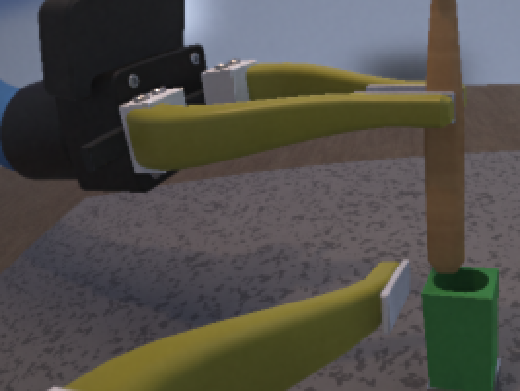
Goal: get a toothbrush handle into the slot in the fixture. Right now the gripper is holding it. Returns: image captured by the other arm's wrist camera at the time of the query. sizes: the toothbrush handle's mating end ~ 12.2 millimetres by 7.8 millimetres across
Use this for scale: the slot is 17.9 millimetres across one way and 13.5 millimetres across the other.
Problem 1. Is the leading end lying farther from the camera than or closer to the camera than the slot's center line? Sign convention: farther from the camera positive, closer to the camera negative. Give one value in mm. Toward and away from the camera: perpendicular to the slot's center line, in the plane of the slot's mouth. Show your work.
Leading end at (446, 270), slot at (461, 279)
Gap along the axis ≈ 1.1 mm
Pushed straight in, it lands at (446, 273)
Its miss has a component of 7.5 px farther from the camera
Scale that way ≈ 1.65 px/mm
Offset = 7.5 / 1.65 = 4.5 mm
Final answer: 4.5

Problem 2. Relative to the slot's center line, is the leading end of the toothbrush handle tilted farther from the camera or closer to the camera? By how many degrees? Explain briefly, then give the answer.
If it were straight, the toothbrush handle would be seen about 59° from end-on
It's seen about 65° from end-on
Its top leans 65 - 59 = 6° farther from the camera, so its leading end points closer to the camera
Final answer: closer, 6°

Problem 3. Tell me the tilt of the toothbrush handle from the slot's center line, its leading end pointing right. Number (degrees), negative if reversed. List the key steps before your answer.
Leading end at (446, 270)
50 mm back along its center line: (443, 114)
If it were straight, that would be at (439, 117)
The difference has a component of 3.8 px right
At about 3.49 px/mm, that's 3.8 / 3.49 = 1.1 mm
Its top leans asin(1.1 / 50) = 1° that way, so its leading end points left
Final answer: -1

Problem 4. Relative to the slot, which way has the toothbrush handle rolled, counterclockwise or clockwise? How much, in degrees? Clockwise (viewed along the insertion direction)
counterclockwise, 3°

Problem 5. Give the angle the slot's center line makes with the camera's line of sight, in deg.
58°

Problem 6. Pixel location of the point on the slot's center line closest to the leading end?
(460, 276)
